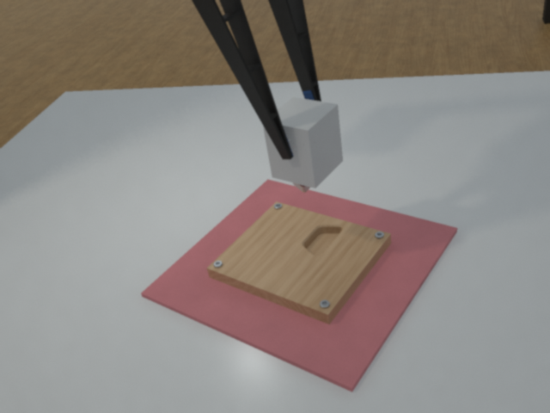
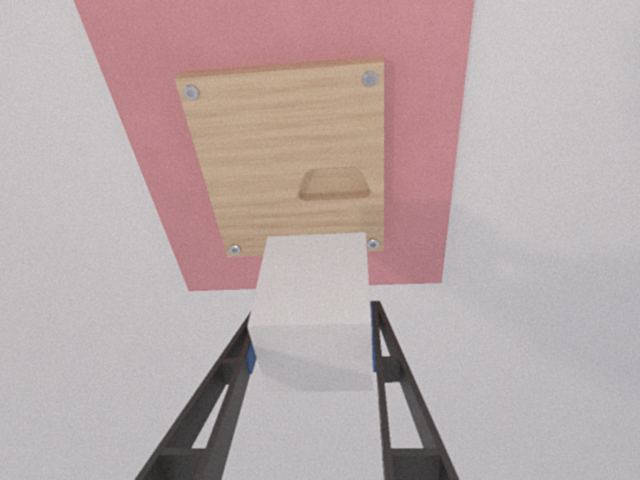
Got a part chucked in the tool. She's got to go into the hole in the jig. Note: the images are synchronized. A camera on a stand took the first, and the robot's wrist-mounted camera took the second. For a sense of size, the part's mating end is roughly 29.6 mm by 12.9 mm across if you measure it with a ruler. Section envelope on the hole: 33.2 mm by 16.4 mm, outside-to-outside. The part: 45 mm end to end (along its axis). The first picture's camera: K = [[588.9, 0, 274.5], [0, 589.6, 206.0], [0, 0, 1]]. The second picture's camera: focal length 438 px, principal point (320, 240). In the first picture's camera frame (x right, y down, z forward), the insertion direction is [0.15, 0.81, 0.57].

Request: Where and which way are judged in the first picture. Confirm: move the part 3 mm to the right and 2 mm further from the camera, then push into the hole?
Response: Yes. It's already straight, so go ahead.
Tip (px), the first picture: (309, 178)
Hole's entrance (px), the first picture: (321, 237)
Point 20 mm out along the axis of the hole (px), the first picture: (317, 213)
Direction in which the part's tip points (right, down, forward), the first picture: [0.15, 0.81, 0.57]
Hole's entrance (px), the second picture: (333, 185)
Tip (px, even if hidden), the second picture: (321, 256)
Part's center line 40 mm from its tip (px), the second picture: (315, 345)
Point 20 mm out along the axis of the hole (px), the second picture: (332, 211)
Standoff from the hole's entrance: 49 mm
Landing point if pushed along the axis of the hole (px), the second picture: (325, 184)
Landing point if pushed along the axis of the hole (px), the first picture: (317, 240)
